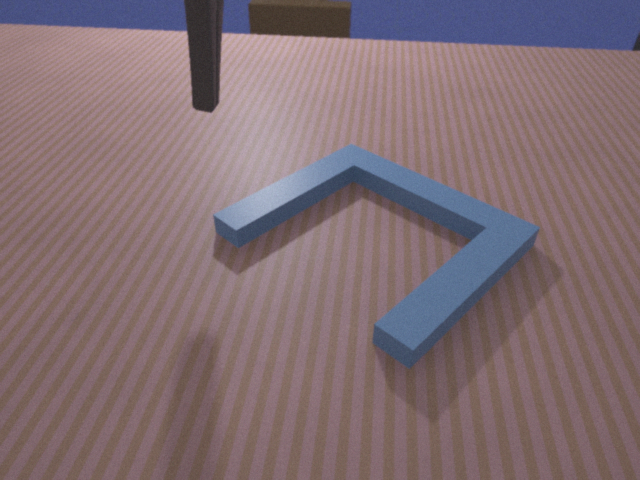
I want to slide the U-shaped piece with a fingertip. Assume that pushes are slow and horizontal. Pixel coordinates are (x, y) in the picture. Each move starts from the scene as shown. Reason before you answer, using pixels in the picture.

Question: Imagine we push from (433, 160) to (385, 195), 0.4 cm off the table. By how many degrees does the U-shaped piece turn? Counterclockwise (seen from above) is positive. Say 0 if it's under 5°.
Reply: Center of mass: (388, 219)
Looking along the push, its line passes 1.9 cm right of the center of mass.
Pushing on the right turns it counterclockwise.
Answer: 9

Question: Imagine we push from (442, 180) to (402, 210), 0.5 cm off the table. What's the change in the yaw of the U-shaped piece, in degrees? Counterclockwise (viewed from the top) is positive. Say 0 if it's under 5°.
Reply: Center of mass: (388, 219)
The line of the push goes through the center of mass.
That leaves almost no lever to turn it.
Answer: 0

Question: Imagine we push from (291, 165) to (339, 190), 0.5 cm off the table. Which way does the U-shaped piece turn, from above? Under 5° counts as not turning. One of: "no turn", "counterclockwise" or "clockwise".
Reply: Center of mass: (388, 219)
Looking along the push, its line passes 0.4 cm left of the center of mass.
That leaves almost no lever to turn it.
Answer: no turn

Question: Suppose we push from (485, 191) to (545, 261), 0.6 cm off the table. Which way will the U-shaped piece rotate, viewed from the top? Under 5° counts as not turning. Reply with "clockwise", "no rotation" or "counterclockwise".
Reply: Center of mass: (388, 219)
Looking along the push, its line passes 7.1 cm left of the center of mass.
Pushing on the left turns it clockwise.
Answer: clockwise

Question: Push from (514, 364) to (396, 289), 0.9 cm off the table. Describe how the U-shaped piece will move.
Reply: Center of mass: (388, 219)
Looking along the push, its line passes 4.6 cm left of the center of mass.
Pushing on the left turns it clockwise.
Answer: It slides, and turns clockwise by about 10° (seen from above).

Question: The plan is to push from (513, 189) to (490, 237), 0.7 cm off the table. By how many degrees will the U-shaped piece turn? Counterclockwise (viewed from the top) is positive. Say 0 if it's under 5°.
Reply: Center of mass: (388, 219)
Looking along the push, its line passes 5.8 cm left of the center of mass.
Pushing on the left turns it clockwise.
Answer: -14

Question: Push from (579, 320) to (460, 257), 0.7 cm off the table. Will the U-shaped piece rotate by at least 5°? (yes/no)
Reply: Center of mass: (388, 219)
Looking along the push, its line passes 0.1 cm left of the center of mass.
That leaves almost no lever to turn it.
Answer: no

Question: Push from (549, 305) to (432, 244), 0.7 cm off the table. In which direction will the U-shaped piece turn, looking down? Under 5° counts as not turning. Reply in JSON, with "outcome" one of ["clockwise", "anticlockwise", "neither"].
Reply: Center of mass: (388, 219)
Looking along the push, its line passes 0.3 cm left of the center of mass.
That leaves almost no lever to turn it.
Answer: {"outcome": "neither"}
